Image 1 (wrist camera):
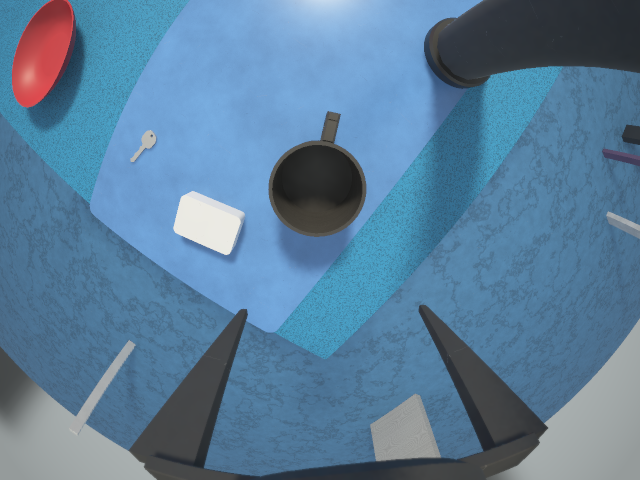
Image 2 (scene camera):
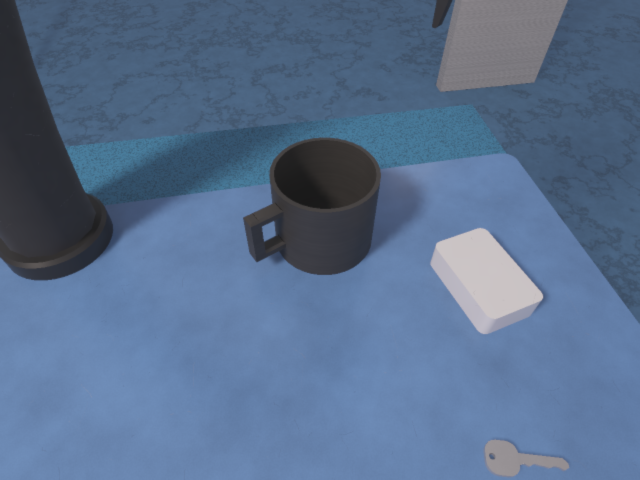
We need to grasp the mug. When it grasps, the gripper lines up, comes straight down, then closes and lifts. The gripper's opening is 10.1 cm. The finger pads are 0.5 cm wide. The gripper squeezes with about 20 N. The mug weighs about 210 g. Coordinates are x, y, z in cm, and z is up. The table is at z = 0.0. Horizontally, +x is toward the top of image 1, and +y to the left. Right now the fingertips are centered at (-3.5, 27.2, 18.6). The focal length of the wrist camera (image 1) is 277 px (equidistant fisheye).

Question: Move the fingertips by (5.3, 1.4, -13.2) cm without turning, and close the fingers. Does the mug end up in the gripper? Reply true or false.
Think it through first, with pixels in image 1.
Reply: Open fingertips: (259, 182) and (364, 181)
Their height above the table: 5.4 cm
Way in: clear.
The fingers overlap it by 2.3 cm from their tips.
Width at the pads: 8.5 cm
Once gripped, the pads press on it head-on.
Weight: about 210 g
Center of mass: (318, 176), 0.9 cm horizontally from the middle of where it's gripped
The pads can hold that.
Answer: true
